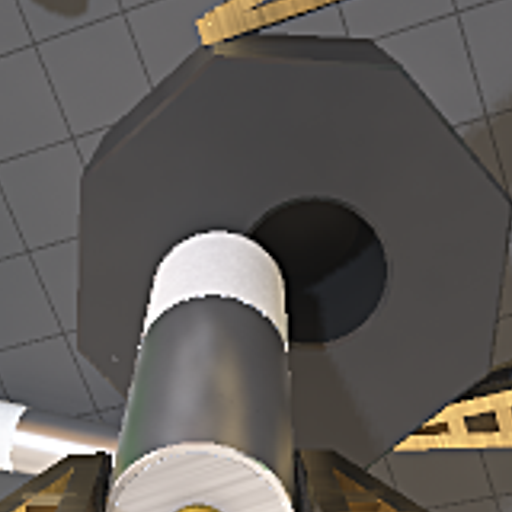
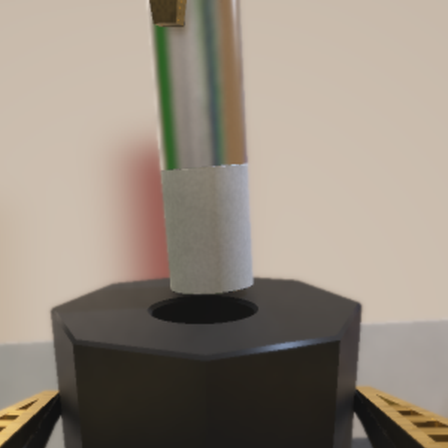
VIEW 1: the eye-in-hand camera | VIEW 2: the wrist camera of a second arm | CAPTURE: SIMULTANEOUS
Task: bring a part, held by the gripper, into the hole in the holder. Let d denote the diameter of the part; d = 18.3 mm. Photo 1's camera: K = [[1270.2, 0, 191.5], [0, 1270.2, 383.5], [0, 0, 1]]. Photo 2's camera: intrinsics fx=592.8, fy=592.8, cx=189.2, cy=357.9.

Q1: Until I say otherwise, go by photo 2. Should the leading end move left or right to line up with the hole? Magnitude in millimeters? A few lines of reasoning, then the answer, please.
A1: Leading end at (212, 287), hole at (202, 308)
Gap along the axis ≈ 1.3 mm
Pushed straight in, it lands at (212, 293)
Its miss has a component of 9.5 px right
Scale that way ≈ 4.71 px/mm
Offset = 9.5 / 4.71 = 2.0 mm
Answer: left, 2.0 mm
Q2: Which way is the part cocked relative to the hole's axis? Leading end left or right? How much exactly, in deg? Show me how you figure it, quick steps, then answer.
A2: Leading end at (212, 287)
50 mm back along its center line: (195, 36)
If it were straight, that would be at (209, 33)
The difference has a component of 14.0 px left
At about 5.12 px/mm, that's 14.0 / 5.12 = 2.7 mm
Its back end leans asin(2.7 / 50) = 3° that way, so its leading end points right
Answer: right, 3 deg
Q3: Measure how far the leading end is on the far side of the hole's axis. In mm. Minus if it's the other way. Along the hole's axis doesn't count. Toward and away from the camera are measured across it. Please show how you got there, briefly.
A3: Photo 2: leading end at (212, 287), hole at (202, 308)
Photo 1: leading end at (218, 294), hole at (313, 275)
Let g be the gap along the axis, d the offset away from photo 2's camera, and s the offset to the right in photo 2
s ≈ 2.0 mm
In photo 2 it looks 4.7 mm out along the axis: 0.97 g + 0.26 d = 4.7
In photo 1 it looks -13.3 mm across the axis (right is positive): -1.0 d - 0.07 s = -13.3
Solving: g = 1.3 mm, d = 13.2 mm
Answer: 13.2
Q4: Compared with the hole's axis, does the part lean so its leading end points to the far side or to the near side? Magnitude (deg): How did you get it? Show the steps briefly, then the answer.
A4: If it were straight, the part would be seen about 77° from end-on
It's seen about 80° from end-on
Its back end leans 80 - 77 = 3° to the far side, so its leading end points to the near side
Answer: near side, 3 deg
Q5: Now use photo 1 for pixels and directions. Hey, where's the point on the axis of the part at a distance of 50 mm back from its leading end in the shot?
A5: (205, 458)
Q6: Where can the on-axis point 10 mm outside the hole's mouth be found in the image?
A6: (318, 295)
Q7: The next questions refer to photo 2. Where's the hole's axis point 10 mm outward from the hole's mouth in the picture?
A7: (202, 259)
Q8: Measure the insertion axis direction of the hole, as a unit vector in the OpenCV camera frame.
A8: [0.02, 0.94, 0.34]
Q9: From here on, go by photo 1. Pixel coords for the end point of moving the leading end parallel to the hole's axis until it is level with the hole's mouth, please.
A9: (218, 291)
